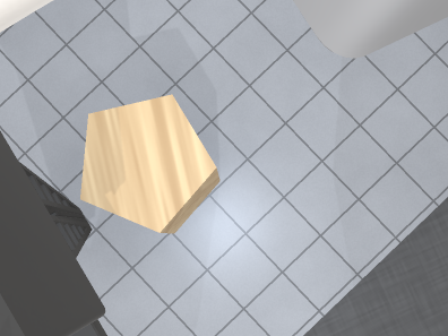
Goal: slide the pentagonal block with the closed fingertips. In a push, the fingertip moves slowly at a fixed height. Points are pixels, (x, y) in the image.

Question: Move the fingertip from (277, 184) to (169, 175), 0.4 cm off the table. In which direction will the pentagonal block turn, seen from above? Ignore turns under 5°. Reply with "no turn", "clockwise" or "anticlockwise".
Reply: no turn
